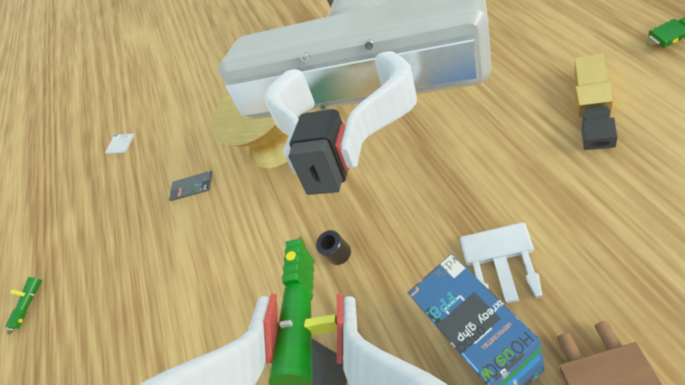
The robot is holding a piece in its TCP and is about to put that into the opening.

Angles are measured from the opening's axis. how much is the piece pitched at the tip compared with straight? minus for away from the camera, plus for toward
-3°
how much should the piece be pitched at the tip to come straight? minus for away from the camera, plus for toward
+3°
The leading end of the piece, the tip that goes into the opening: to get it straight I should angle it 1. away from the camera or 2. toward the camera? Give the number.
2
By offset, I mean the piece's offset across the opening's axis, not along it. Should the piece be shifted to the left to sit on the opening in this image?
Yes
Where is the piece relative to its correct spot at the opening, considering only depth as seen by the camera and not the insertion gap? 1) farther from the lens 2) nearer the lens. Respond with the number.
1
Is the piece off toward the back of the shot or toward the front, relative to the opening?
Toward the back
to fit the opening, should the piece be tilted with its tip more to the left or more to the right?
right
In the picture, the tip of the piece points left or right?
left
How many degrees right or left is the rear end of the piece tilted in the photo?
9° right.
